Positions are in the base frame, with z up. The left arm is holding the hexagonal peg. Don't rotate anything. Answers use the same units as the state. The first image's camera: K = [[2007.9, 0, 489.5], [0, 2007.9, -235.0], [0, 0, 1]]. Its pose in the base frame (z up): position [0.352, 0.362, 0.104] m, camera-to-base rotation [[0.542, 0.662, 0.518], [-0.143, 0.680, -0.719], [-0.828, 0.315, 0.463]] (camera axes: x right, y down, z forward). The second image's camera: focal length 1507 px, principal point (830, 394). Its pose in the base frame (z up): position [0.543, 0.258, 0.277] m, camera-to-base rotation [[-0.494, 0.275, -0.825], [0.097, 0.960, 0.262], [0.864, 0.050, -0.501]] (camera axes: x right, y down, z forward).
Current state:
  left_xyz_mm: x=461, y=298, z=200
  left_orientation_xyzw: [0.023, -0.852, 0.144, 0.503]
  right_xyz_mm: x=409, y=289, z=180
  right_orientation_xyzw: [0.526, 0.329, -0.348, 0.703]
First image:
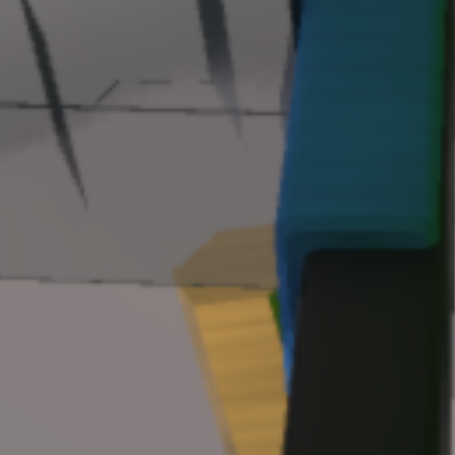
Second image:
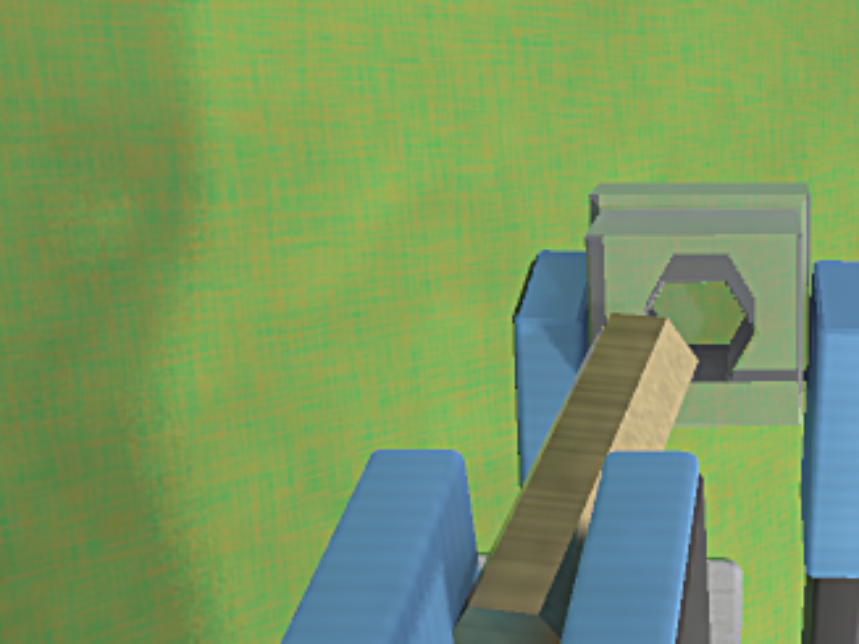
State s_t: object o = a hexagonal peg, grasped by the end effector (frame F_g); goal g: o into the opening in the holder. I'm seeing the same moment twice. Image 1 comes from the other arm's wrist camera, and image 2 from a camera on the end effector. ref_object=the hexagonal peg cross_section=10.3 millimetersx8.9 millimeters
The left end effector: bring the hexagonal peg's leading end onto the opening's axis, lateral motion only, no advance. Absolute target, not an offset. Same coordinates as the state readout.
x=459, y=300, z=203
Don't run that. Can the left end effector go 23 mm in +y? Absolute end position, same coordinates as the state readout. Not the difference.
x=461, y=321, z=200
